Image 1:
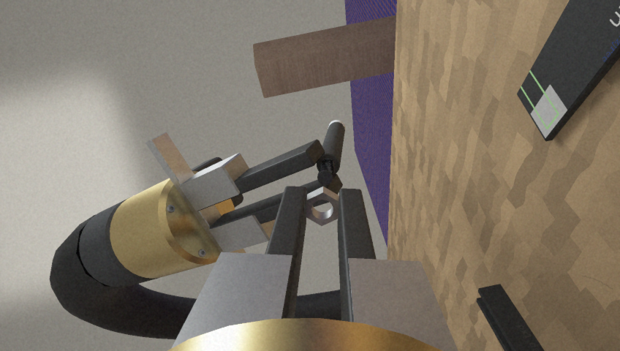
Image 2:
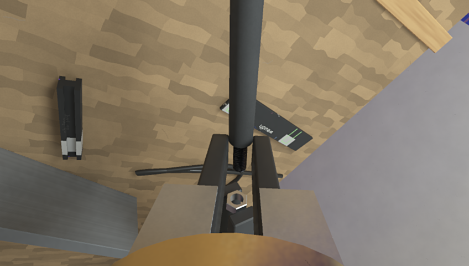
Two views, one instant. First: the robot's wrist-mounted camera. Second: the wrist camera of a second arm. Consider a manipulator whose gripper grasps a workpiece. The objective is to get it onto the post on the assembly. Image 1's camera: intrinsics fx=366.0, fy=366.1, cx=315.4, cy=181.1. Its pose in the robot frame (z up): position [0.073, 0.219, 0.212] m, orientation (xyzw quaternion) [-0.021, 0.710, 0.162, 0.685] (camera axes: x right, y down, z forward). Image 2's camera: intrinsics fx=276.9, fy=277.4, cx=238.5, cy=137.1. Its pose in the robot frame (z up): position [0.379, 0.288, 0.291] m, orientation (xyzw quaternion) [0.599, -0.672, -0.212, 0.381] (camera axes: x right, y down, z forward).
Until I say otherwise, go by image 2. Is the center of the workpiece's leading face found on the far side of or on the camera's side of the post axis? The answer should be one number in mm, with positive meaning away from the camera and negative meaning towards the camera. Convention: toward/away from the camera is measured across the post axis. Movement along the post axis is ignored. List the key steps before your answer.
Image 2: leading end at (236, 198), post at (239, 167)
Image 1: leading end at (322, 202), post at (325, 177)
Let g be the gap along the axis, d the offset away from image 2's camera, and s the offset to the right in image 2
s ≈ -0.8 mm
In image 2 it looks 20.0 mm out along the axis: 0.71 g - 0.71 d = 20.0
In image 1 it looks 1.4 mm across the axis (right is positive): 0.76 d - 0.65 s = 1.4
Solving: g = 29.3 mm, d = 1.2 mm
Final answer: 1.2
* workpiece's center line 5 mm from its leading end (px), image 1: (322, 207)
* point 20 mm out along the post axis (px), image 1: (321, 193)
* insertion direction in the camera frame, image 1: [0.11, -0.35, 0.93]
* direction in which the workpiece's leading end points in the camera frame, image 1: [0.03, -0.35, 0.93]
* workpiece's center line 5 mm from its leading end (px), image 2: (236, 203)
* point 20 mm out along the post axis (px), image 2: (238, 190)
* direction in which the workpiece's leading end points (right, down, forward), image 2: [0.06, -0.74, -0.67]
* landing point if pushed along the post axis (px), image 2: (238, 166)
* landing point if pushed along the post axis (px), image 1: (327, 178)
